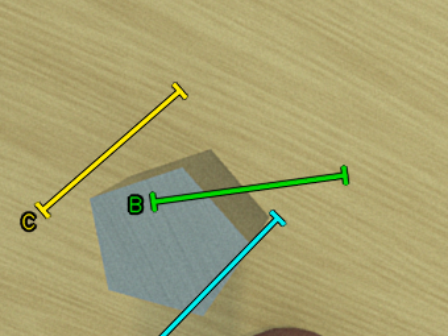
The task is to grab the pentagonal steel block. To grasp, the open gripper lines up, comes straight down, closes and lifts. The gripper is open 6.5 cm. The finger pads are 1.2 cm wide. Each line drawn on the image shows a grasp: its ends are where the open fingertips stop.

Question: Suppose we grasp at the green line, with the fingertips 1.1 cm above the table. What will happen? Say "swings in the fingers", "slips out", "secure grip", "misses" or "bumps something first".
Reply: bumps something first
